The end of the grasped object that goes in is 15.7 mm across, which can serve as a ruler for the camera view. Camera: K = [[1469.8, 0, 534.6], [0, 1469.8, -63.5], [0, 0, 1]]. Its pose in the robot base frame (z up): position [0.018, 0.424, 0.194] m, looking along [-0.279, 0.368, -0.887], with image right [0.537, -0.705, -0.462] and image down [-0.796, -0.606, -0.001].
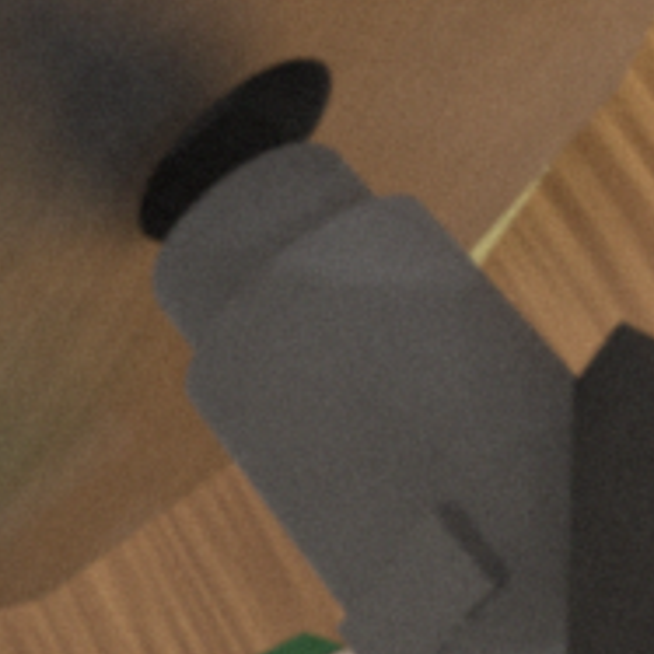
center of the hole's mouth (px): (239, 150)
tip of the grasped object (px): (245, 221)
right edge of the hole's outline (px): (323, 72)
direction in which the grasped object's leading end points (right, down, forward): [-0.66, -0.62, 0.42]
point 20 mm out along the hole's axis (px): (433, 353)
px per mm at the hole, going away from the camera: 5.9
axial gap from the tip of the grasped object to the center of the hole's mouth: 0.0036 m
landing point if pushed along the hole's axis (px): (213, 187)
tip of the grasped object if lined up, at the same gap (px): (271, 185)
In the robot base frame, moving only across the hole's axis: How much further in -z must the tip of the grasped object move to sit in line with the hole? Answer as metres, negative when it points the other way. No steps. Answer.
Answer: 0.0003
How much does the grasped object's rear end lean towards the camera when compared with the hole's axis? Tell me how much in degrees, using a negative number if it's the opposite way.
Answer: 2.6
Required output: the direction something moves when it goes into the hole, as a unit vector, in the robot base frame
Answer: [0.00, 1.00, 0.00]
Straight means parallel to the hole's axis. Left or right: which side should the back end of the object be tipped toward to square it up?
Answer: Right
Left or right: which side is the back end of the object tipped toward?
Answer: Left
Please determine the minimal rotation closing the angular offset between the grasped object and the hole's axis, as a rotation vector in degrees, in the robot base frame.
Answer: [4, 0, 1]
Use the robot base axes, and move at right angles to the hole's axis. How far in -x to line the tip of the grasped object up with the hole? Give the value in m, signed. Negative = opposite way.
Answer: -0.0033
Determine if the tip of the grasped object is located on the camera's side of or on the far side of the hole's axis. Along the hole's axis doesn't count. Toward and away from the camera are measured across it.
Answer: far side
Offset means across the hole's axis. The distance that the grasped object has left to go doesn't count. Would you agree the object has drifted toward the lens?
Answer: No
